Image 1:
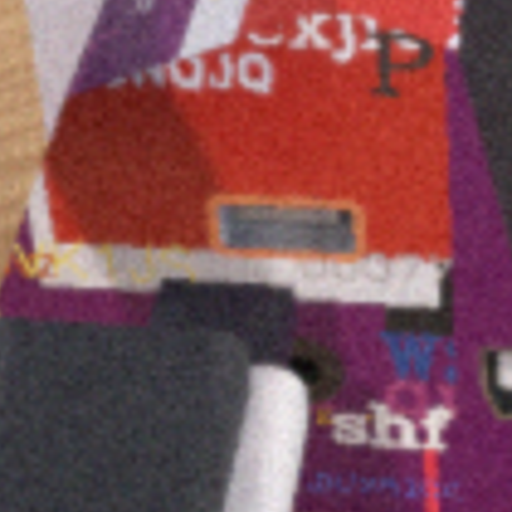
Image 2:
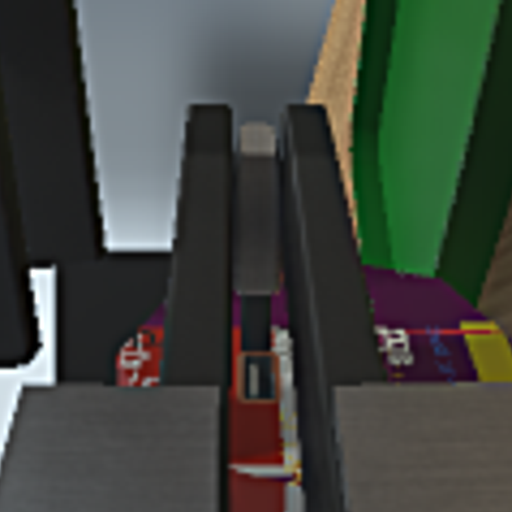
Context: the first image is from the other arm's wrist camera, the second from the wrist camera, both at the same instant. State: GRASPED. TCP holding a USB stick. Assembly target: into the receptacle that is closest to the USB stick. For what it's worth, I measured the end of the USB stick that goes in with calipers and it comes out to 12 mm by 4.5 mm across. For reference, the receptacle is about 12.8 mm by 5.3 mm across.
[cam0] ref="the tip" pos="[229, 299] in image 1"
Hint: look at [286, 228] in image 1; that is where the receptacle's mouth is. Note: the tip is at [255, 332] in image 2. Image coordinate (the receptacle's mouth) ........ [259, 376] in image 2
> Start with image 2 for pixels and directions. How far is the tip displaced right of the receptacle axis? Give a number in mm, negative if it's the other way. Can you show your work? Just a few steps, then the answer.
Tip at [255, 332], receptacle at [259, 376]
Gap along the axis ≈ 11.2 mm
Pushed straight in, it lands at [254, 388]
Its miss has a component of 4.4 px left
Scale that way ≈ 5.95 px/mm
Offset = 4.4 / 5.95 = 0.7 mm
Answer: -0.7
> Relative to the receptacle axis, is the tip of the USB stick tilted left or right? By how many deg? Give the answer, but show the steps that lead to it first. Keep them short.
Tip at [255, 332]
30 mm back along its center line: [257, 159]
If it were straight, that would be at [257, 159]
The difference has a component of 0.0 px left
At about 6.8 px/mm, that's 0.0 / 6.8 = 0.0 mm
Its back end leans asin(0.0 / 30) = 0° that way
Answer: 0°
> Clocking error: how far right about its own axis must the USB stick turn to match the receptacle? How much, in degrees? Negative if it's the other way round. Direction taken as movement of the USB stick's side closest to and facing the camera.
1
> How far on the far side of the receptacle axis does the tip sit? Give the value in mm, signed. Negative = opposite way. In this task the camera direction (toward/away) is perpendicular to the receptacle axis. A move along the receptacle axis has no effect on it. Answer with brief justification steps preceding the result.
Image 2: tip at [255, 332], receptacle at [259, 376]
Image 1: tip at [229, 299], receptacle at [286, 228]
Let g be the gap along the axis, d the offset away from image 2's camera, and s the offset to the right in image 2
s ≈ -0.7 mm
In image 2 it looks 7.1 mm out along the axis: 0.81 g + 0.59 d = 7.1
In image 1 it looks -3.5 mm across the axis (right is positive): 0.98 d + 0.2 s = -3.5
Solving: g = 11.3 mm, d = -3.4 mm
Answer: -3.4
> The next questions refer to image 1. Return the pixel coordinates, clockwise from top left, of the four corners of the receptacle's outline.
[216, 203], [353, 209], [356, 253], [221, 247]
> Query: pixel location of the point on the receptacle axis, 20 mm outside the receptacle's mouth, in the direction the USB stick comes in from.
[252, 377]
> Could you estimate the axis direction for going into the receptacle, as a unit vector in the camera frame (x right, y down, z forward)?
[0.20, -0.52, 0.83]
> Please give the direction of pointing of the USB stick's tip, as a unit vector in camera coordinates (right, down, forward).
[0.20, -0.52, 0.83]
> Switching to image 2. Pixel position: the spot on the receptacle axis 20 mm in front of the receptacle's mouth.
[260, 274]
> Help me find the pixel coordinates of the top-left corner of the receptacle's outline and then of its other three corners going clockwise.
[242, 355], [272, 354], [276, 399], [244, 399]
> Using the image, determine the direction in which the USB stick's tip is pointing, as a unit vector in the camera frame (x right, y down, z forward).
[0.00, 0.90, 0.43]
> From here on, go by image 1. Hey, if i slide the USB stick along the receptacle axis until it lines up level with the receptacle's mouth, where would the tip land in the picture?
[250, 219]
